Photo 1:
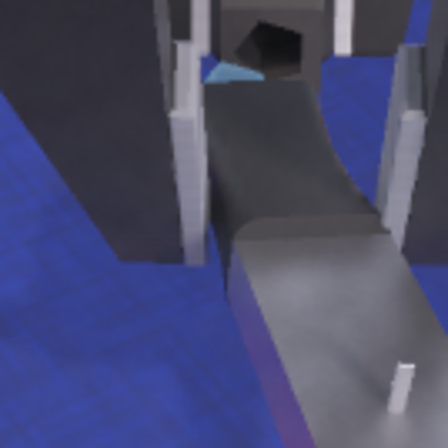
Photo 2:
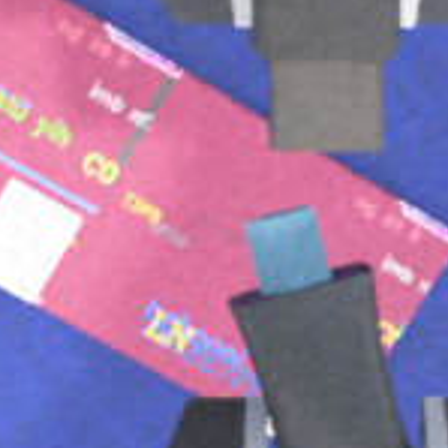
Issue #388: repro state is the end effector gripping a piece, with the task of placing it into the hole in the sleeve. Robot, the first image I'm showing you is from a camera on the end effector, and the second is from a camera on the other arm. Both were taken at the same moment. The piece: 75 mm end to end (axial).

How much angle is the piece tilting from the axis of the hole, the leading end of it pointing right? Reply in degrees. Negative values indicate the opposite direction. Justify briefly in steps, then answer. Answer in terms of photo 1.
Leading end at (228, 91)
30 mm back along its center line: (317, 283)
If it were straight, that would be at (217, 291)
The difference has a component of 99.7 px right
At about 13.16 px/mm, that's 99.7 / 13.16 = 7.6 mm
Its rear end leans asin(7.6 / 30) = 15° that way, so its leading end points left
Answer: -15
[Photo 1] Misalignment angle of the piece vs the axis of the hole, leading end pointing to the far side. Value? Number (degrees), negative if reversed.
1
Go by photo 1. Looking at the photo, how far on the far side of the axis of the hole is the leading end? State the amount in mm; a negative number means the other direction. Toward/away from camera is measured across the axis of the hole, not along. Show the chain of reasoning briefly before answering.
Photo 1: leading end at (228, 91), hole at (271, 53)
Photo 2: leading end at (280, 213), hole at (325, 148)
Let g be the gap along the axis, d the offset away from photo 1's camera, and s the offset to the right in photo 1
s ≈ -3.8 mm
In photo 1 it looks 3.5 mm out along the axis: 0.48 g + 0.88 d + 0.02 s = 3.5
In photo 2 it looks 5.7 mm out along the axis: 1.0 g - 0.05 d = 5.7
Solving: g = 5.7 mm, d = 0.9 mm
Answer: 0.9
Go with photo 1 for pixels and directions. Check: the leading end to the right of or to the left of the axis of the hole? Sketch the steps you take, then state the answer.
Leading end at (228, 91), hole at (271, 53)
Gap along the axis ≈ 5.7 mm
Pushed straight in, it lands at (230, 60)
Its miss has a component of 40.7 px left
Scale that way ≈ 10.63 px/mm
Offset = 40.7 / 10.63 = 3.8 mm
Answer: left
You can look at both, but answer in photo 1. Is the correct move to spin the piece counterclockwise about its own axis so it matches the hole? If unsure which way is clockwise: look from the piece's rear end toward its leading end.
yes
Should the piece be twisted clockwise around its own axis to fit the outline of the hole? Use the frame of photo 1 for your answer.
no
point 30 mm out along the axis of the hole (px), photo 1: (269, 239)
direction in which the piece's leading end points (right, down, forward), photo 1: [-0.24, -0.61, 0.76]
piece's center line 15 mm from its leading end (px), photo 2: (323, 378)
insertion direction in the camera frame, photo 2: [0.00, -1.00, -0.03]
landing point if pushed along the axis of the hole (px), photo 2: (280, 148)
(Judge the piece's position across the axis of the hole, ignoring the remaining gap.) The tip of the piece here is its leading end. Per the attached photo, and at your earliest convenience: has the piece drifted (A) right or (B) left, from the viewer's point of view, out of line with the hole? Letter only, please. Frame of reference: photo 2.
B
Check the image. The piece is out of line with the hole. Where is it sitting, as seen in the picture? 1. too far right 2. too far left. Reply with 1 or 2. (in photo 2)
2
